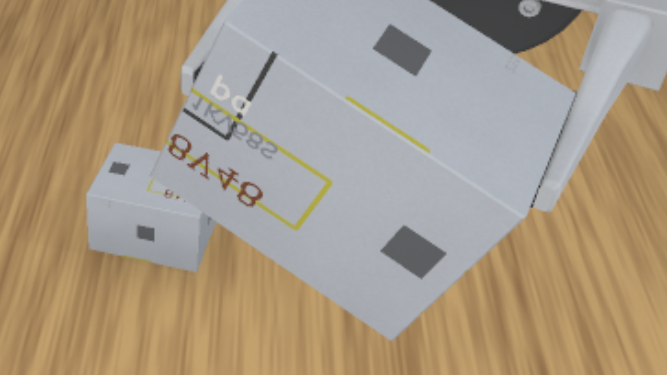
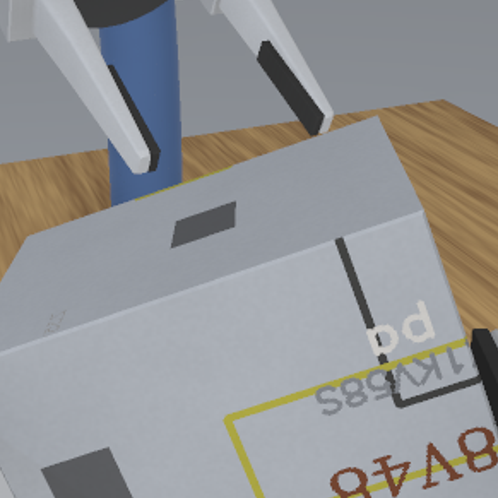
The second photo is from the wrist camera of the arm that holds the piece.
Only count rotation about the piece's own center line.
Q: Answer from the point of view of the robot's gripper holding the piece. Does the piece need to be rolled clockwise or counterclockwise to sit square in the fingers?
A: clockwise
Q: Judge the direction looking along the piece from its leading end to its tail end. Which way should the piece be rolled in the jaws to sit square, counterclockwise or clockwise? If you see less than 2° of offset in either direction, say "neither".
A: counterclockwise
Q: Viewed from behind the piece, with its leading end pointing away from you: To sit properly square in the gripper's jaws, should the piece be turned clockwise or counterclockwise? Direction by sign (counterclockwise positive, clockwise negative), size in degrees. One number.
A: -21
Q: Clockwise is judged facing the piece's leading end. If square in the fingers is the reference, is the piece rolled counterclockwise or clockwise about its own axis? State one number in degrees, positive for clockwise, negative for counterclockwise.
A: 21
